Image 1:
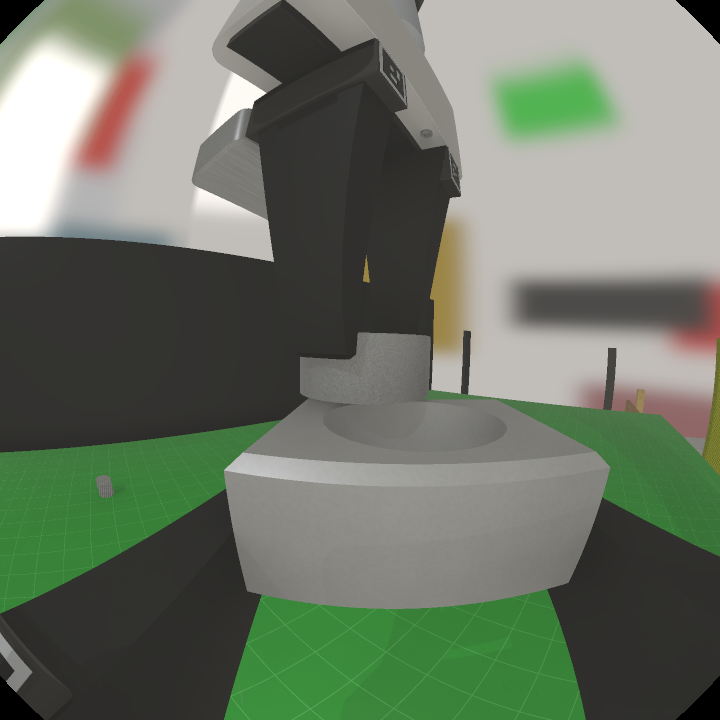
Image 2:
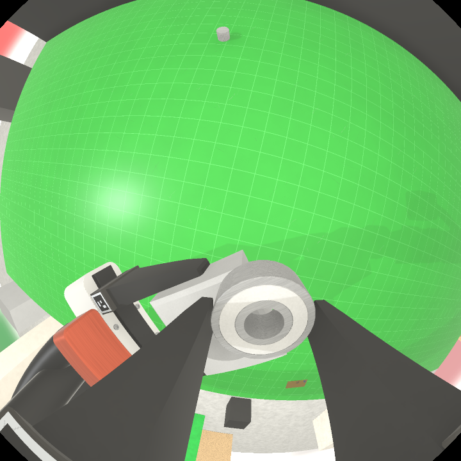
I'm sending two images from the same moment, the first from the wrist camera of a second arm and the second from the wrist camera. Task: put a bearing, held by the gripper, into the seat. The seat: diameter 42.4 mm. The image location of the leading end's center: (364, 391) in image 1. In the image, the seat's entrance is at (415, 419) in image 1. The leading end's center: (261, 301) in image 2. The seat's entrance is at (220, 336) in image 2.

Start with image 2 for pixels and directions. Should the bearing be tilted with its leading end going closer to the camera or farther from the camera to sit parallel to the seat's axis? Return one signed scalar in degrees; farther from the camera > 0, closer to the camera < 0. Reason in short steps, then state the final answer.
Leading end at (261, 301)
10 mm back along its center line: (262, 313)
If it were straight, that would be at (262, 313)
The difference has a component of 0.1 px closer to the camera
At about 1.9 px/mm, that's 0.1 / 1.9 = 0.1 mm
Its rear end leans asin(0.1 / 10) = 1° that way, so its leading end points farther from the camera
So: -1
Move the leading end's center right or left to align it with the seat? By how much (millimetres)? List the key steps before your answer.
Leading end at (261, 301), seat at (220, 336)
Gap along the axis ≈ 1.3 mm
Pushed straight in, it lands at (260, 299)
Its miss has a component of 37.8 px right
Scale that way ≈ 1.99 px/mm
Offset = 37.8 / 1.99 = 19.0 mm
So: 19.0 mm left
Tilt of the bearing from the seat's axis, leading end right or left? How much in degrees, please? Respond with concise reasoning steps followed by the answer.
Leading end at (261, 301)
10 mm back along its center line: (262, 313)
If it were straight, that would be at (262, 313)
The difference has a component of 0.2 px right
At about 2.35 px/mm, that's 0.2 / 2.35 = 0.1 mm
Its rear end leans asin(0.1 / 10) = 1° that way, so its leading end points left
So: 1° left
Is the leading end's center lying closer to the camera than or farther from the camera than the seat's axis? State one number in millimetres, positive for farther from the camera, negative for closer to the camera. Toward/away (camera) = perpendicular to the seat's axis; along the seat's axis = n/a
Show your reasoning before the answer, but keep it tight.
Image 2: leading end at (261, 301), seat at (220, 336)
Image 1: leading end at (364, 391), seat at (415, 419)
Let g be the gap along the axis, d the offset away from image 2's camera, and s the offset to the right in image 2
s ≈ 19.0 mm
In image 2 it looks -19.2 mm out along the axis: 0.68 g + 0.73 d - 0.1 s = -19.2
In image 1 it looks 8.0 mm out along the axis: 0.97 g - 0.09 d + 0.24 s = 8.0
Solving: g = 1.2 mm, d = -24.9 mm
So: -24.9
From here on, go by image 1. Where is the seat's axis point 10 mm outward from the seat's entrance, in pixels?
(417, 376)
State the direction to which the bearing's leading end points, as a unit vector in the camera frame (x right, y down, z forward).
[-0.02, 1.00, 0.05]
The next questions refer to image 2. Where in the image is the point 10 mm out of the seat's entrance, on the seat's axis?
(218, 348)
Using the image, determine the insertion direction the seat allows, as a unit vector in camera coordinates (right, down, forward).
[0.08, -0.18, 0.98]
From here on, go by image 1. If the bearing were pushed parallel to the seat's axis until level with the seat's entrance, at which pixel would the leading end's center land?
(363, 395)
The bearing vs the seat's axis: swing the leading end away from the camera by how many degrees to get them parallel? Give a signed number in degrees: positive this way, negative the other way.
1
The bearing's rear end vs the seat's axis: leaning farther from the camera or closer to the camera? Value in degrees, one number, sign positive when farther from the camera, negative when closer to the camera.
1
